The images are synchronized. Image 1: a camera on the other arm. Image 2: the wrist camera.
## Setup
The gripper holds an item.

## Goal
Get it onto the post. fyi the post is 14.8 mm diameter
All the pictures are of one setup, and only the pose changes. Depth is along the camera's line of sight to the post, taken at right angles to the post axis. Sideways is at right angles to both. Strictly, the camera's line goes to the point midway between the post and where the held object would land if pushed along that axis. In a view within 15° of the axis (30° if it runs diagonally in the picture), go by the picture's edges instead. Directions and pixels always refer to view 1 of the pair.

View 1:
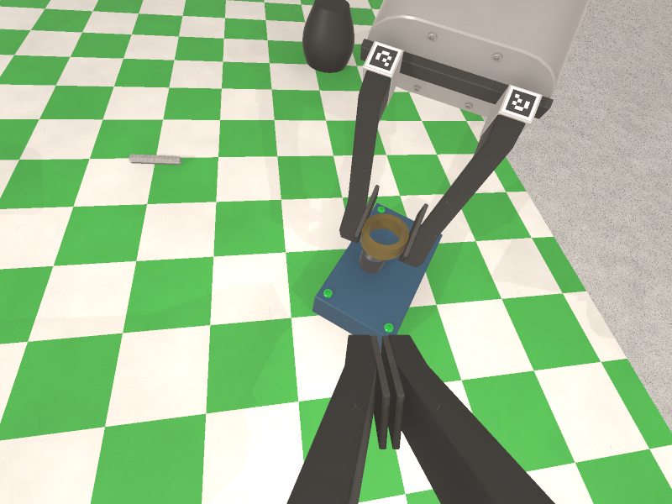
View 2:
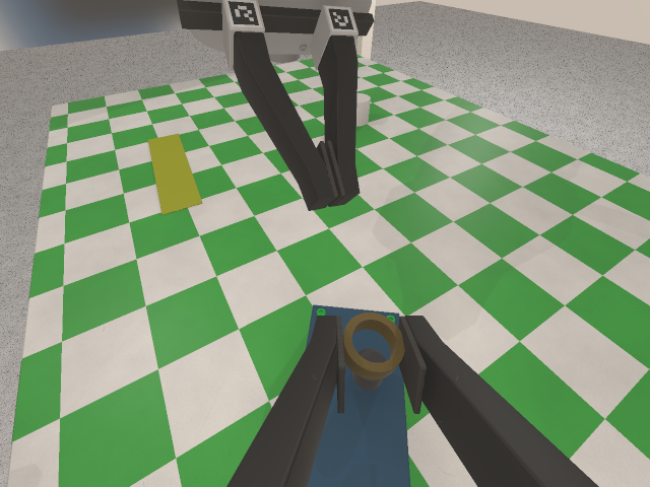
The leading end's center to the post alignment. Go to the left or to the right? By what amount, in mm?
left, 2 mm

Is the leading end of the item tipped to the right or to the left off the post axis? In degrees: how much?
right, 6.2°

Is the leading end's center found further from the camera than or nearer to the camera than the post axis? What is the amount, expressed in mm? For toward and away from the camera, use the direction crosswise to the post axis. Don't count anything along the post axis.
nearer, 1 mm

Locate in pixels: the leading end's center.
(383, 241)

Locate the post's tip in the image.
(376, 249)

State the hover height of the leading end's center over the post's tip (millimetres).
11 mm

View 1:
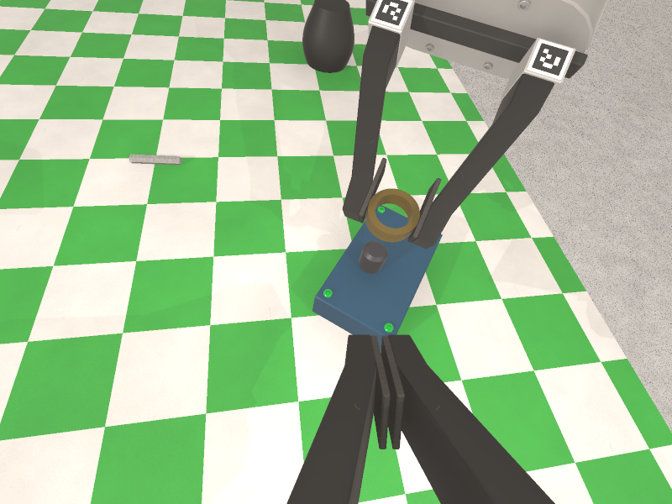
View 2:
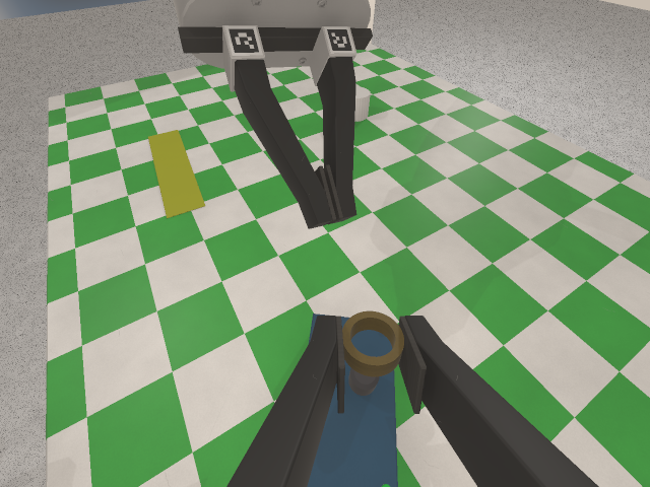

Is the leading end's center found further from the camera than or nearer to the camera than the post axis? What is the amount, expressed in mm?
nearer, 2 mm

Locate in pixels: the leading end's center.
(390, 219)

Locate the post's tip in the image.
(376, 249)

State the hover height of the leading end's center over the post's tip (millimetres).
31 mm

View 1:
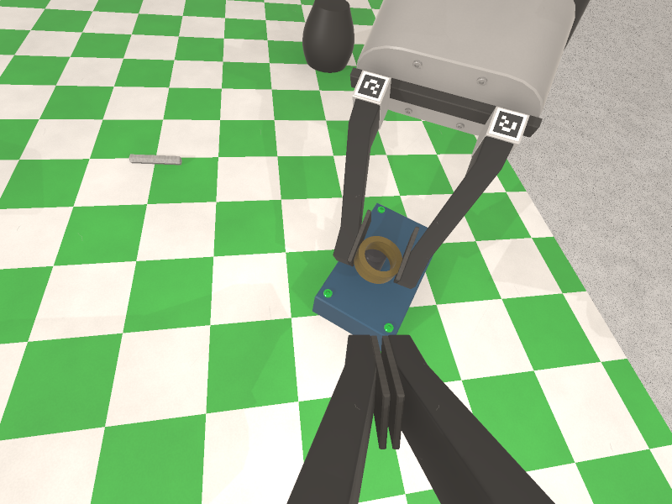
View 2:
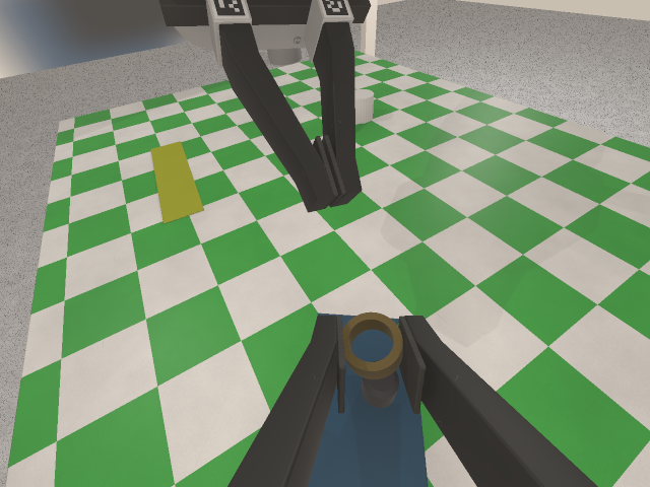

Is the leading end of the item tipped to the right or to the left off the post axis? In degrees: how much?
left, 8.3°

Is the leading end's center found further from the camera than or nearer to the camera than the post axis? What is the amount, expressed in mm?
nearer, 11 mm

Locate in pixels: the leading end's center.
(374, 263)

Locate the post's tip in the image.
(376, 249)

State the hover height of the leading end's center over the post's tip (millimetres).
2 mm

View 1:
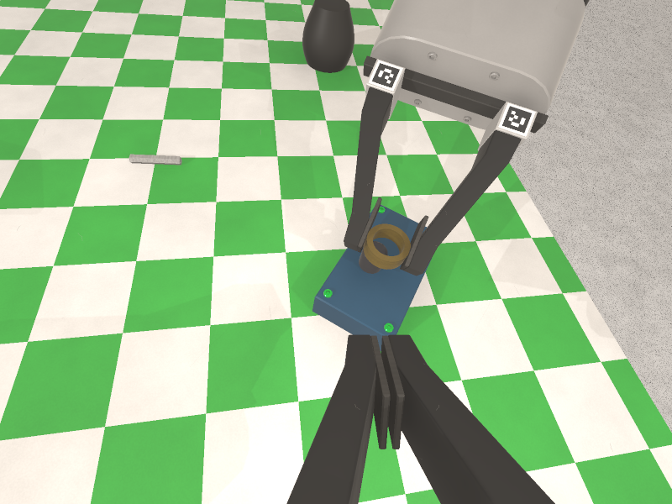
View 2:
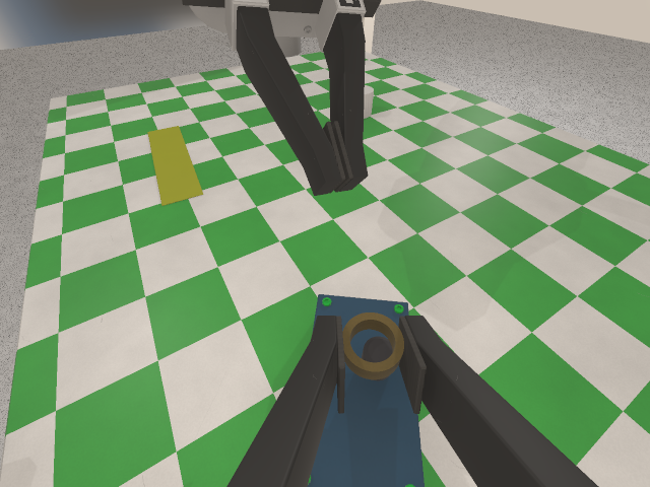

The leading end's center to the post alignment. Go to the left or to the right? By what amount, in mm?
left, 4 mm

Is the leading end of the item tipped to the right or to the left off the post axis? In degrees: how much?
left, 2.2°

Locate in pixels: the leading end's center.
(384, 250)

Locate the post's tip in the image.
(376, 249)

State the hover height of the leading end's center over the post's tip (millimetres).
2 mm

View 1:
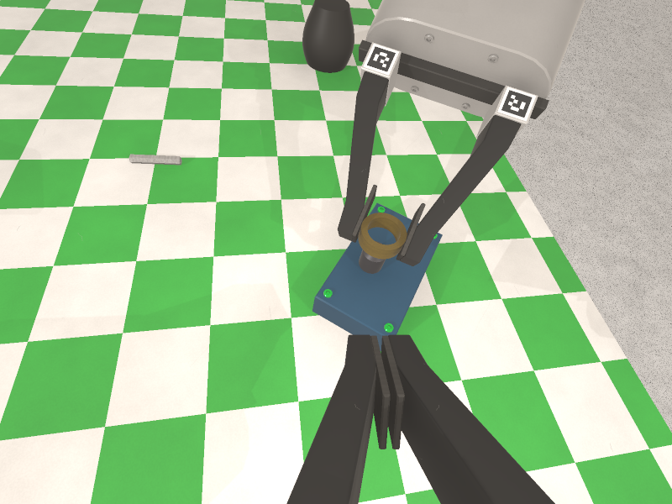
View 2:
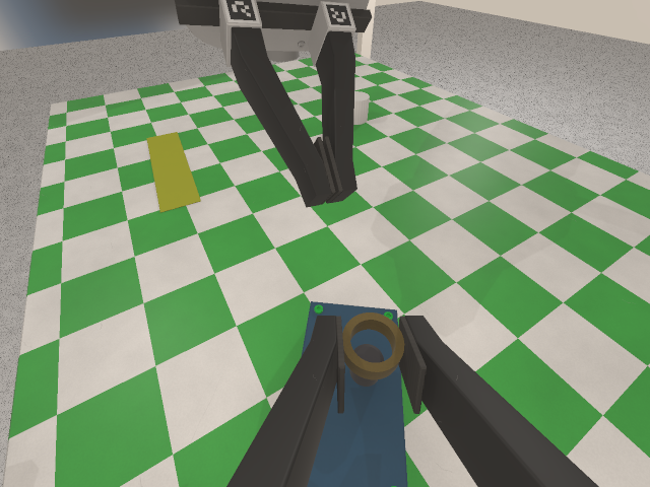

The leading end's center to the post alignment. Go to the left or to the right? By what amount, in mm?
0 mm

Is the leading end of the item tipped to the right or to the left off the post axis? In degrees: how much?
0.0°

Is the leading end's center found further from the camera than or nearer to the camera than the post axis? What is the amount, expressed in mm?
0 mm

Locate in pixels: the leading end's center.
(380, 240)

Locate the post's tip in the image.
(376, 249)

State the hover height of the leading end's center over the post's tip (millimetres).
10 mm
